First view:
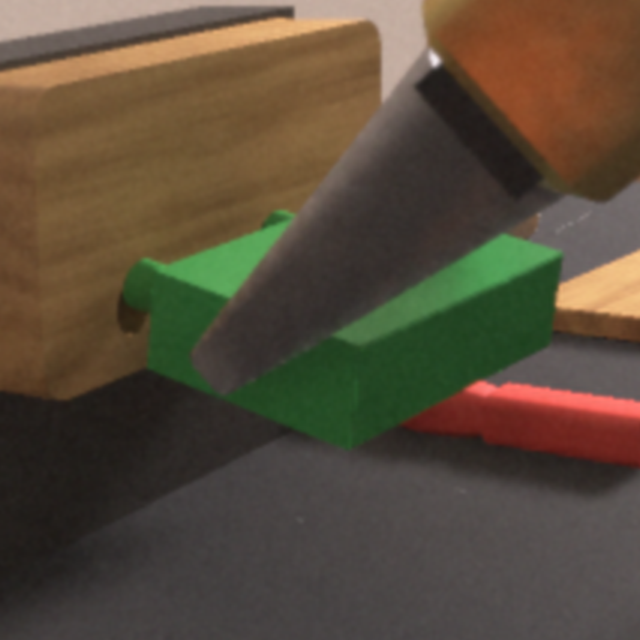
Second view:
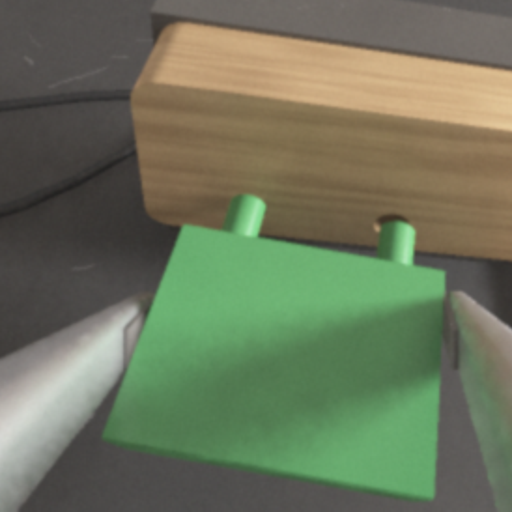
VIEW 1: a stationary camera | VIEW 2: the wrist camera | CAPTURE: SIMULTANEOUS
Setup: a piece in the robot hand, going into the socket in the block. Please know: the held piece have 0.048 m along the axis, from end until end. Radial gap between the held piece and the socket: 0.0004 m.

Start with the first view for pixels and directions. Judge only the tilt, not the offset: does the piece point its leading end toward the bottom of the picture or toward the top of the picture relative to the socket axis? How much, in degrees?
Up, 12°
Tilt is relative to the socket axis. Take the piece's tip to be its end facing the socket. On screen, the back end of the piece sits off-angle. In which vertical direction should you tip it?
Up
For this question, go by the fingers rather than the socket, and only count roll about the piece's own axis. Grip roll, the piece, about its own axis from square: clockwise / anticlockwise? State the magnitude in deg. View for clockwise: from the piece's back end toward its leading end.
Clockwise, 6°
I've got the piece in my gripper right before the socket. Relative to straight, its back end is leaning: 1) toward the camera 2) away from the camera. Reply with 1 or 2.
1
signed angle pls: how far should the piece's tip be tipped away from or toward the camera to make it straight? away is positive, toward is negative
-3°
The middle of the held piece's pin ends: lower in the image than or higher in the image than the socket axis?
Higher
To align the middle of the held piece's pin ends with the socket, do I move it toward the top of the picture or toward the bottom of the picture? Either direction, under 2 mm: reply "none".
Down
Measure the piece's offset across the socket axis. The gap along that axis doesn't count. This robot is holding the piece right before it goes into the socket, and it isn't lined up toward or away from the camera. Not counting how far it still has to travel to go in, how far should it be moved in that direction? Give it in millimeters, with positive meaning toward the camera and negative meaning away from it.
-1.3 mm
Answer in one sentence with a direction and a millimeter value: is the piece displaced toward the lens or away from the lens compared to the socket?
It is displaced 1.3 mm toward the lens.
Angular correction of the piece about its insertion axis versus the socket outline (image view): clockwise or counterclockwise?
clockwise
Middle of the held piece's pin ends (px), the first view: (206, 255)
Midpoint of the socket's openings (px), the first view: (191, 286)
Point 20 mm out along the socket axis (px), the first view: (300, 298)
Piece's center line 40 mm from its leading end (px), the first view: (417, 330)
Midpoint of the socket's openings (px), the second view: (320, 216)
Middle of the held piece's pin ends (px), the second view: (323, 214)
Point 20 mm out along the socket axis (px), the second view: (313, 298)
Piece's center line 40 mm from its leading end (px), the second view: (279, 419)
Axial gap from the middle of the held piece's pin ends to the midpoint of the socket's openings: 2.9 mm
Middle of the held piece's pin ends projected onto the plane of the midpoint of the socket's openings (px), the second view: (324, 203)
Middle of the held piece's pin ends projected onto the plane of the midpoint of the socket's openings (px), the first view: (191, 254)
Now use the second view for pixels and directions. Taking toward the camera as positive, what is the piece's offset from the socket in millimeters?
5.3 mm
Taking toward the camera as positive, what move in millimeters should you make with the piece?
-5.3 mm
